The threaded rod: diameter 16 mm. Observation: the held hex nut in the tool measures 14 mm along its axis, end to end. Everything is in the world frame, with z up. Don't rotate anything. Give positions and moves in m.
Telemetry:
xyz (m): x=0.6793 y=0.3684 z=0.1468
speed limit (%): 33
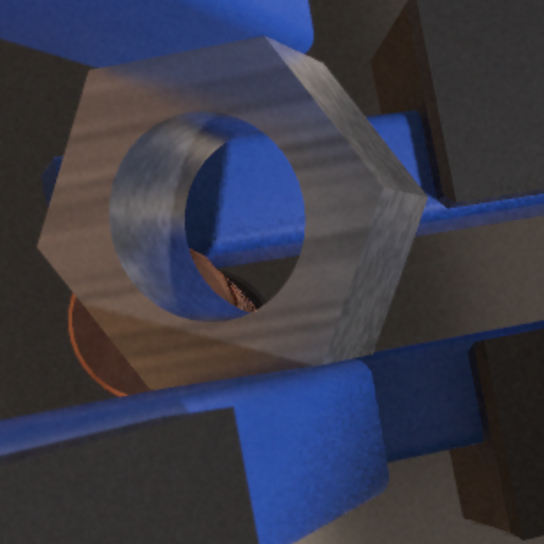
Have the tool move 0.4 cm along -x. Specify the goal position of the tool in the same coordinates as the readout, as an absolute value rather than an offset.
x=0.6753 y=0.3684 z=0.1468
